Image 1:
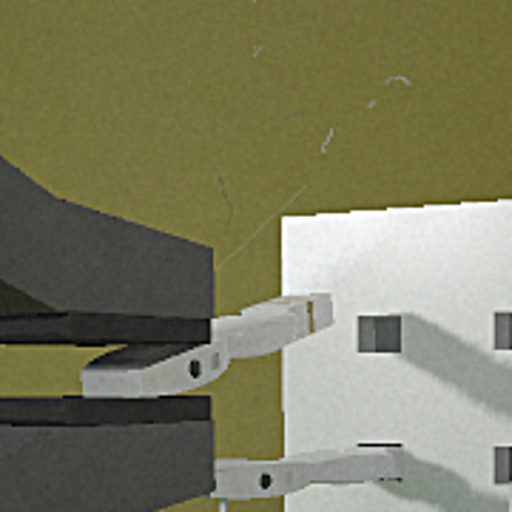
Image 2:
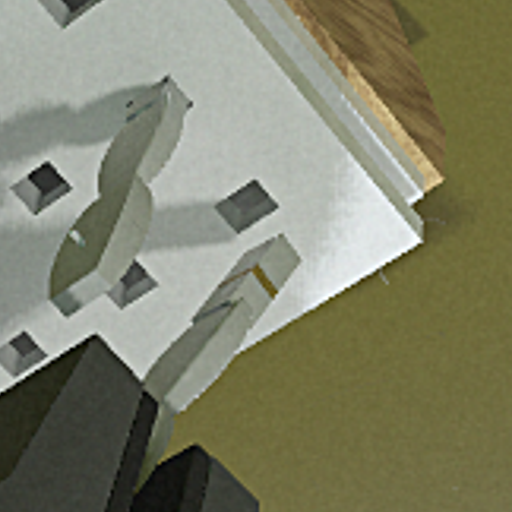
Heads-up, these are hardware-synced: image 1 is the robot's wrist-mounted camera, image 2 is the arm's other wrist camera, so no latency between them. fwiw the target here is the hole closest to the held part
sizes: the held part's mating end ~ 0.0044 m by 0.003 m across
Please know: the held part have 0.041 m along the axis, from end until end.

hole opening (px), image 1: (378,333)
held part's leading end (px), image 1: (311,309)
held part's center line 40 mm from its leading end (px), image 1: (120,381)
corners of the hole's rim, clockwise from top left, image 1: (356,316), (401,314), (401,352), (356,352)
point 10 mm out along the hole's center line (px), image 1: (328,331)
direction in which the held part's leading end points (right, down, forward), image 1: [0.47, -0.16, 0.87]
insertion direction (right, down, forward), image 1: [0.65, 0.00, 0.76]
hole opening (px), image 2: (246,206)
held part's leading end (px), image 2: (274,255)
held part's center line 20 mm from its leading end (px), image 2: (180,376)
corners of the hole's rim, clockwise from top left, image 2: (213,206), (255,178), (279,207), (237,234)
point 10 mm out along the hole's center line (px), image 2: (232,261)
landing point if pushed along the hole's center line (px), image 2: (283,209)
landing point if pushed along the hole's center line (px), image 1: (354,312)
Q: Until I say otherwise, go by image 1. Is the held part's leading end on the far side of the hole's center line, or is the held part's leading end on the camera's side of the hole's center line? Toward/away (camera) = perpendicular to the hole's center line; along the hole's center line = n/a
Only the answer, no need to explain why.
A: far side
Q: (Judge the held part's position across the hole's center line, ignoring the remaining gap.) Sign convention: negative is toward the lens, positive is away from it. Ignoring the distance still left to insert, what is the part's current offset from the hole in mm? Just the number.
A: 2.9
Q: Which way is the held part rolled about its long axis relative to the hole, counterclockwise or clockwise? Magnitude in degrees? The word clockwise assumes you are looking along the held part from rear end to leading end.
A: 0°
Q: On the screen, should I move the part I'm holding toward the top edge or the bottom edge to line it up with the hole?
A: bottom
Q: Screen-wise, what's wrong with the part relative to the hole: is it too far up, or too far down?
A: It's too far up on the screen.
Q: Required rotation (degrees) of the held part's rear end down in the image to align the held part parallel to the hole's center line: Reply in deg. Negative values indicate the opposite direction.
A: -9
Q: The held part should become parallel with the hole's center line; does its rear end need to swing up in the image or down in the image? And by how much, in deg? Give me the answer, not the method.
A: up, 9°
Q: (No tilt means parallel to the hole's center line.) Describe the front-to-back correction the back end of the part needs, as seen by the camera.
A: Leaning away from the camera
